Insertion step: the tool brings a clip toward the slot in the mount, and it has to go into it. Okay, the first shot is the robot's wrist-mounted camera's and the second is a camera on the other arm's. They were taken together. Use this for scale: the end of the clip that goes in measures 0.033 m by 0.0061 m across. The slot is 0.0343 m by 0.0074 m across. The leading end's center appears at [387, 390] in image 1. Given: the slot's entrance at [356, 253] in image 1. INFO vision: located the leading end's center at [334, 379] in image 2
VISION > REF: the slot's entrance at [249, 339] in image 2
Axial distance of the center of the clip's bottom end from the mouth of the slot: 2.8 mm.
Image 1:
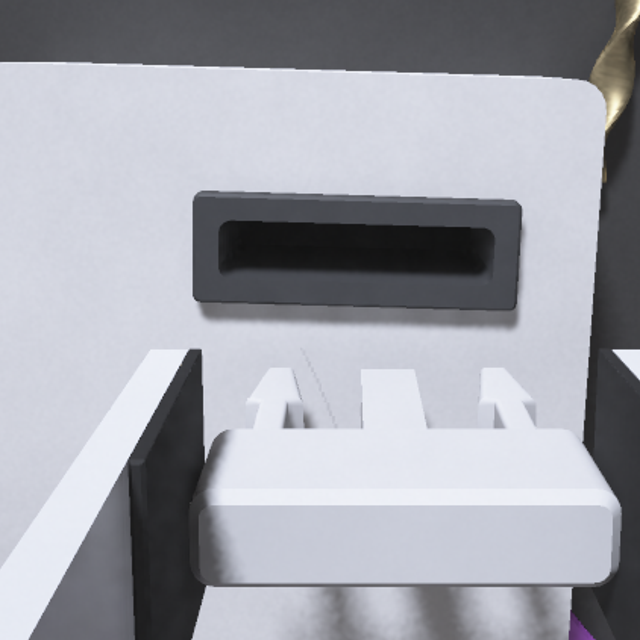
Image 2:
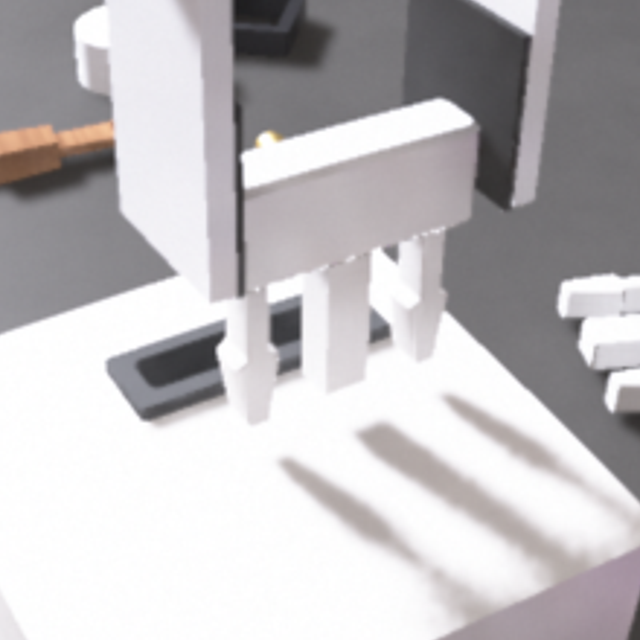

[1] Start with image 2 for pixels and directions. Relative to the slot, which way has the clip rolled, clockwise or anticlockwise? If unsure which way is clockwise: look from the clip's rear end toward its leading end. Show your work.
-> Across its leading end, its midline runs from [239, 415] to [423, 346]
Matched to the slot, that would run from [237, 413] to [425, 347]
So it's rolled about 2° anticlockwise
Final answer: Anticlockwise

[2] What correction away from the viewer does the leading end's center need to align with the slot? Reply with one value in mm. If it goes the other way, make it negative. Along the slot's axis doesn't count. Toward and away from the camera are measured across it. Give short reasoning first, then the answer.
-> Leading end at [334, 379], slot at [249, 339]
Gap along the axis ≈ 2.8 mm
Pushed straight in, it lands at [333, 395]
Its miss has a component of 55.6 px toward the viewer
Scale that way ≈ 4.42 px/mm
Offset = 55.6 / 4.42 = 12.6 mm
Final answer: 12.6

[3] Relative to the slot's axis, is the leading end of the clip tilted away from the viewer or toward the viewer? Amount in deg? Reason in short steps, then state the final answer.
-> Leading end at [334, 379]
30 mm back along its center line: [340, 192]
If it were straight, that would be at [340, 192]
The difference has a component of 0.0 px toward the viewer
At about 4.22 px/mm, that's 0.0 / 4.22 = 0.0 mm
Its rear end leans asin(0.0 / 30) = 0° that way
Final answer: 0 degrees

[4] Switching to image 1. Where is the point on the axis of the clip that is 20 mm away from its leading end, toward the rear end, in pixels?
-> [395, 458]

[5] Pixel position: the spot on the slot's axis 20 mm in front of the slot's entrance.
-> [358, 292]

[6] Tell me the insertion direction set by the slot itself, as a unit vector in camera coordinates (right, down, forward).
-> [0.00, -0.15, 0.99]

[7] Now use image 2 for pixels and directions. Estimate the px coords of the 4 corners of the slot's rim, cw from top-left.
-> [131, 362], [338, 292], [364, 318], [152, 390]

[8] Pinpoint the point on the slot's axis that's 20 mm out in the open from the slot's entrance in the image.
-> [247, 223]

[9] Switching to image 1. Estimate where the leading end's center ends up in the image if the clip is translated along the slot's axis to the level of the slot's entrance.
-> [386, 383]

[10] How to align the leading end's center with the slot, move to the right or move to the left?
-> Left

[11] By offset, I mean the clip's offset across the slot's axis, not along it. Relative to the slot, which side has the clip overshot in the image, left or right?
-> Right
